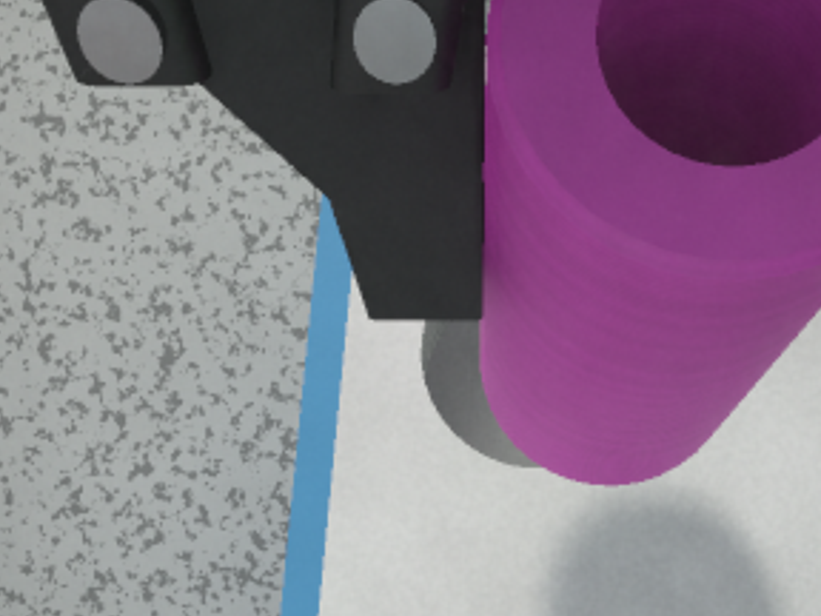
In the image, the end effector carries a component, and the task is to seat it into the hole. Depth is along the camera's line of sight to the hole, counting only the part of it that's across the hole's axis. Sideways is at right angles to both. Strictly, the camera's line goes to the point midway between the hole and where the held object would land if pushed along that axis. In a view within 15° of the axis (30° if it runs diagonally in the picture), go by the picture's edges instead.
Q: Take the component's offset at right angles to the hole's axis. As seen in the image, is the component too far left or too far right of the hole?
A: Too far right
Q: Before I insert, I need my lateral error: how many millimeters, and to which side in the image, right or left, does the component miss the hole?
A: 7 mm, right
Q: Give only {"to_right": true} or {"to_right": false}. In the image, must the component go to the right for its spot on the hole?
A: {"to_right": false}
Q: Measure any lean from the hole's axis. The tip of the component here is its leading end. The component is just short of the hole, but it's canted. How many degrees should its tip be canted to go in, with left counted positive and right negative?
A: +2°
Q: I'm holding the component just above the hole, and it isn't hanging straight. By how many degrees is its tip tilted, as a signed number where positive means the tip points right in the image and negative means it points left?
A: 2°
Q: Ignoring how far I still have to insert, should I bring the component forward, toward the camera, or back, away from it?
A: I should bring it back.
